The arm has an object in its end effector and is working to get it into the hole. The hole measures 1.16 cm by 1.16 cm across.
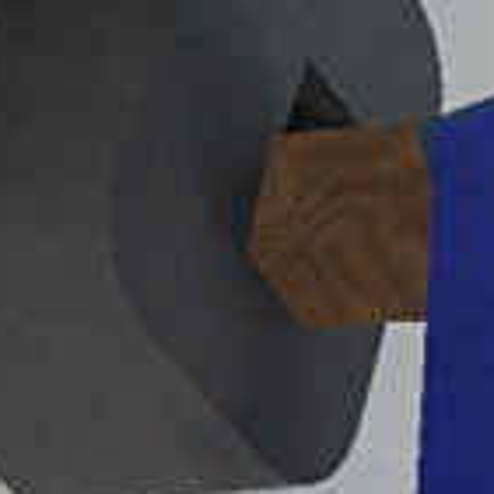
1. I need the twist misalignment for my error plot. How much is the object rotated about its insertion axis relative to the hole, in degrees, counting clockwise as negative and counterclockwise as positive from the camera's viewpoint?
7°
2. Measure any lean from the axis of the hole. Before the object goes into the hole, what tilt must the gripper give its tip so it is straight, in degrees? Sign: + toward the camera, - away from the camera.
-7°
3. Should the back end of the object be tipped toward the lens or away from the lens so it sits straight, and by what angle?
Toward the lens, 7°
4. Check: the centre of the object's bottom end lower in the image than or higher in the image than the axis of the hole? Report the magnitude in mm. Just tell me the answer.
lower, 6 mm
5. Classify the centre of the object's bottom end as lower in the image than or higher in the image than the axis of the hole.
lower
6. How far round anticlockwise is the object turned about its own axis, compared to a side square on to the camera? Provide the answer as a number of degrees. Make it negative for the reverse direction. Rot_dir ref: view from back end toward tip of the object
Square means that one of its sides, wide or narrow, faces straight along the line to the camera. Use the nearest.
-35
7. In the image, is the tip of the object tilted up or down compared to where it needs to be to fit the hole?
up
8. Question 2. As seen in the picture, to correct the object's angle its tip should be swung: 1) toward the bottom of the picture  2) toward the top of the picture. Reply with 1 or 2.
1
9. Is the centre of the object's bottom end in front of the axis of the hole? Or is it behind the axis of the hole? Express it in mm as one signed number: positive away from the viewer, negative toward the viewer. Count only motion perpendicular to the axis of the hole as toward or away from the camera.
-10
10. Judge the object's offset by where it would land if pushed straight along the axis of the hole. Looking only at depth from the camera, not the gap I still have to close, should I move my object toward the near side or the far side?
Toward the far side.
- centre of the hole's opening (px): (330, 152)
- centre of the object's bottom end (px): (287, 230)
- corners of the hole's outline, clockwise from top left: (311, 56), (379, 145), (349, 249), (276, 158)
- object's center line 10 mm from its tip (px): (405, 223)
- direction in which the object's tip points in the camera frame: [-0.88, 0.14, 0.46]
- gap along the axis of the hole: 1 mm
